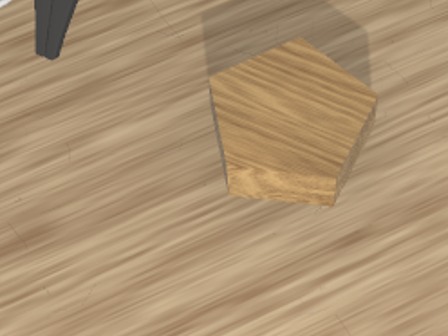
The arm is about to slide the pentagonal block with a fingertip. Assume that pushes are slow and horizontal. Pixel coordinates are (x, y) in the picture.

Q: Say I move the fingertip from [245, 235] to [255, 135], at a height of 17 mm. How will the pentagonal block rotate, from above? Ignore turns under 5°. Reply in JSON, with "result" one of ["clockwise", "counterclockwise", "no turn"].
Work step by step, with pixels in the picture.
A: In the picture, it goes mostly up.
The center of mass is at [289, 125]. Projected to the push's height, it's at [289, 119].
The push's line passes left of the center of mass.
Pushing up, left of the center of mass, turns it clockwise.
Answer: {"result": "clockwise"}
